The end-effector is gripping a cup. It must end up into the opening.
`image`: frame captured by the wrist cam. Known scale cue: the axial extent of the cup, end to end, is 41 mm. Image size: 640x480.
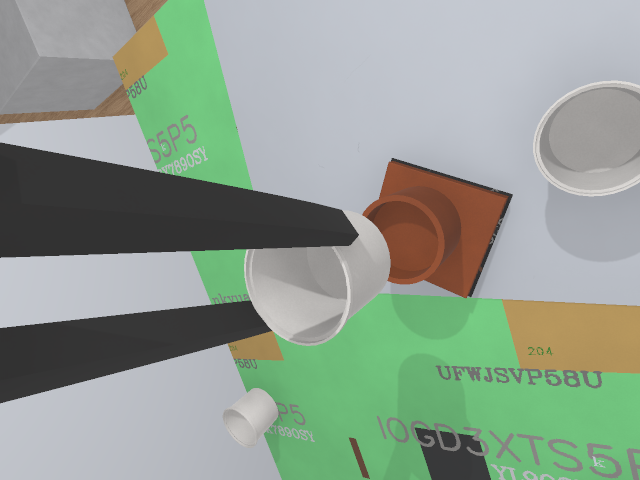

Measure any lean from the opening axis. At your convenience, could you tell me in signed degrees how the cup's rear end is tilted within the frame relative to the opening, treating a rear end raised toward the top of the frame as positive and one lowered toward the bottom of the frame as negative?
+2°
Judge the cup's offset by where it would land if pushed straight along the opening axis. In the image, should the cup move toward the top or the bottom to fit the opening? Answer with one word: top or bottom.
bottom
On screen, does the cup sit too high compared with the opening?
Yes
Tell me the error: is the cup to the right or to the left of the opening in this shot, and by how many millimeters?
To the left, 2 millimeters
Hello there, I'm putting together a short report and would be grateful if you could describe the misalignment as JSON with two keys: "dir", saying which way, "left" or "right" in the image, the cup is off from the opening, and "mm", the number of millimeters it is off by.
{"dir": "left", "mm": 2}
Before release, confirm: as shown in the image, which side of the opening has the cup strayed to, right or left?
Left
